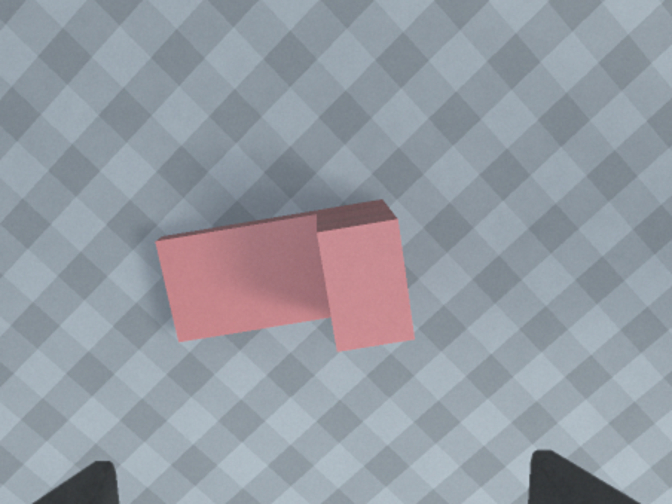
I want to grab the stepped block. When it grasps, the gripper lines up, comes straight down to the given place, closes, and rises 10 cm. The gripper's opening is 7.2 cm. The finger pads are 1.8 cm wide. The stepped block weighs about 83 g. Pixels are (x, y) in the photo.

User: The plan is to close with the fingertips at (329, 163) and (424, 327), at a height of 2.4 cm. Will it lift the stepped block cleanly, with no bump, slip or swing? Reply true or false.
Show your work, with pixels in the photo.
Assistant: Way in: clear.
The fingers overlap it by 3.1 cm from their tips.
Width at the pads: 4.5 cm
Once gripped, the pads press on it about 10° from head-on.
Weight: about 83 g
Center of mass: (320, 272), 2.4 cm horizontally from the middle of where it's gripped
The pads can hold that.
Answer: true
